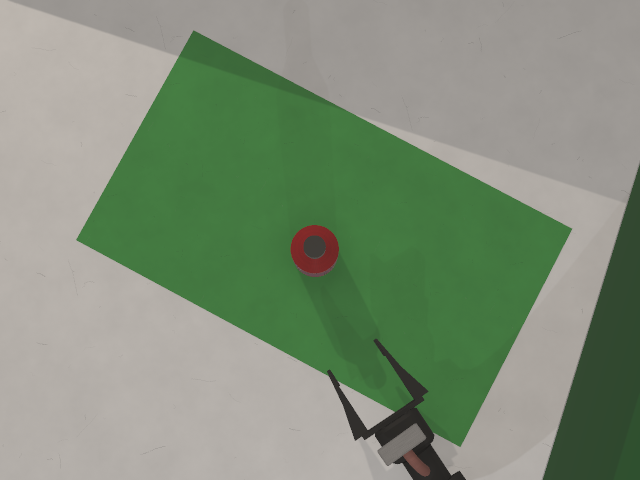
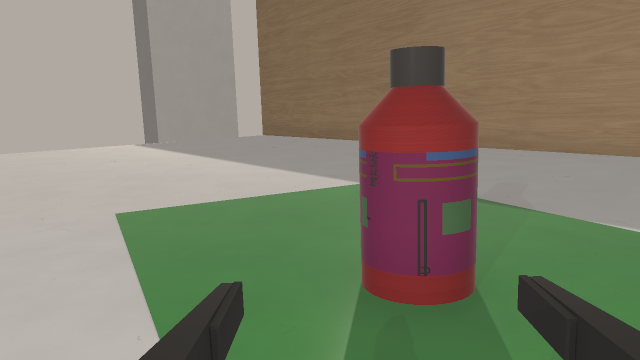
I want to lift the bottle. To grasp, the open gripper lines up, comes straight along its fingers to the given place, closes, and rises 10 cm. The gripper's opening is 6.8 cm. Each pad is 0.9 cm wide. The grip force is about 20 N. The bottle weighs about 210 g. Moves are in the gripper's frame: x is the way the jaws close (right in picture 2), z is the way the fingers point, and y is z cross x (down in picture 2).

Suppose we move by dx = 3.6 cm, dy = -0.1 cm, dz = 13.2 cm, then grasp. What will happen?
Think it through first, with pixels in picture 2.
Open fingertips: (357, 192) and (487, 188)
Their height above the table: 5.3 cm
Way in: clear.
The fingers overlap it by 2.4 cm from their tips.
Width at the pads: 5.9 cm
Once gripped, the pads press on it about 10° from head-on.
Weight: about 210 g
Center of mass: (417, 190)
The pads can hold that.
Answer: It's held firmly, and lifts cleanly.
